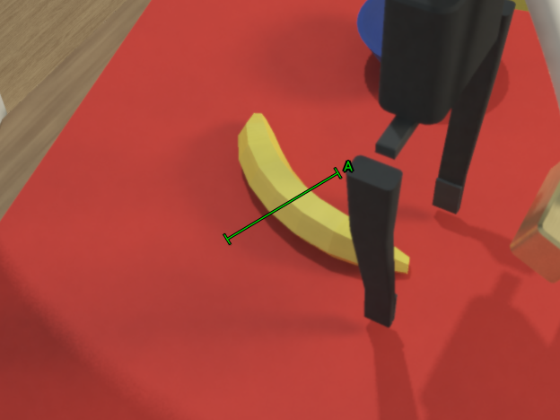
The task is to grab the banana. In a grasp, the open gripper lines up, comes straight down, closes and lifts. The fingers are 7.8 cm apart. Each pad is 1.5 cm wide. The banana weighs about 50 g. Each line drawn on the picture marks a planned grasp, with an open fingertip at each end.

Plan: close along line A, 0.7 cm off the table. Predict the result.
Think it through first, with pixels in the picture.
Open fingertips: (227, 239) and (337, 173)
Way in: clear.
The fingers overlap it by 1.6 cm from their tips.
Width at the pads: 2.7 cm
Once gripped, the pads press on it head-on.
Weight: about 50 g
Center of mass: (297, 195), 0.6 cm horizontally from the middle of where it's gripped
The pads can hold that.
Answer: It's held firmly, and lifts cleanly.
